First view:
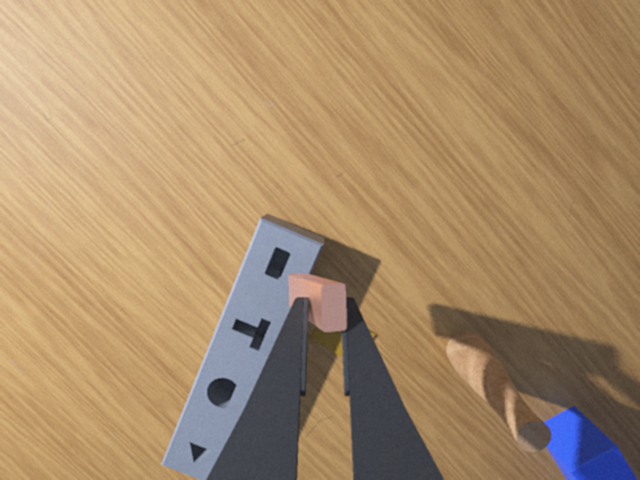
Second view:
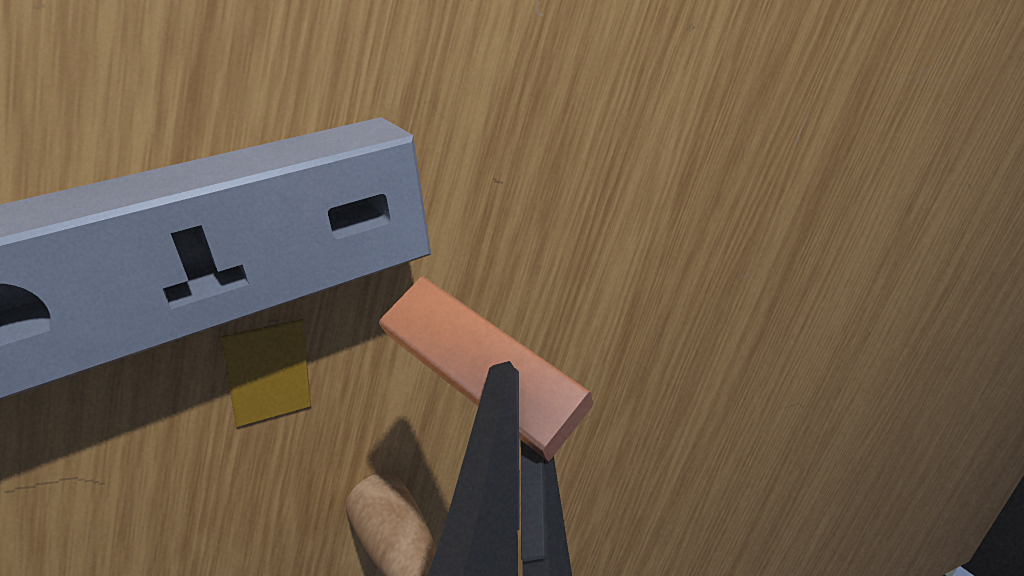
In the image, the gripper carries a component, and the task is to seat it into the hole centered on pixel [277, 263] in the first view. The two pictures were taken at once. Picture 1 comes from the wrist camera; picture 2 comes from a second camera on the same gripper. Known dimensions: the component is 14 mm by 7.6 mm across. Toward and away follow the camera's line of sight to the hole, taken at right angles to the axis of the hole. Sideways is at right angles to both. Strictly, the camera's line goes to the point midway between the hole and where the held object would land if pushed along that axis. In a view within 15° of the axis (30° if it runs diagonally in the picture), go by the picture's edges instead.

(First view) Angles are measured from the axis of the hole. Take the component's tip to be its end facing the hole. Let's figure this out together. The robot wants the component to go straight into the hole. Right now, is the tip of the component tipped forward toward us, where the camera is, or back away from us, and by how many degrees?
Back away from us, 17 degrees.
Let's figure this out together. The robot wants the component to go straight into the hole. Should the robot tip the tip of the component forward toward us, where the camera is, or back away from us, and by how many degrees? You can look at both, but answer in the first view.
Forward toward us, 17 degrees.
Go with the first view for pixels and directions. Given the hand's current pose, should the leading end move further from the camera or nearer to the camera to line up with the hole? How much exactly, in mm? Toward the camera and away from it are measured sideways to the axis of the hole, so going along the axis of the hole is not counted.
nearer, 0.9 mm
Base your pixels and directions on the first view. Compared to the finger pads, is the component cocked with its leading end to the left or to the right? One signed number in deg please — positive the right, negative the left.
-18
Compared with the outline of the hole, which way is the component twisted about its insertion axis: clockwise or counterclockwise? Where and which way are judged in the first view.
It's twisted counterclockwise.
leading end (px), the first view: (298, 290)
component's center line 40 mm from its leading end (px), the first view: (329, 305)
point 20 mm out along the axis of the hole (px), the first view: (271, 274)
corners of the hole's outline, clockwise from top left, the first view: (275, 246), (291, 253), (279, 280), (263, 274)
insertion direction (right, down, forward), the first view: [0.02, -0.17, 0.99]
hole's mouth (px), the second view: (360, 216)
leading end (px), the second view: (406, 306)
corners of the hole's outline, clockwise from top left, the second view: (326, 209), (385, 192), (391, 223), (334, 240)
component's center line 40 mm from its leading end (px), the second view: (550, 412)
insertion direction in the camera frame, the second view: [-0.53, -0.41, 0.74]
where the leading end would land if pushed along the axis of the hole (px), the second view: (367, 264)
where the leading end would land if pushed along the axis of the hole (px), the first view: (301, 275)
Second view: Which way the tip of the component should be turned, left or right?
It should be turned to the right.
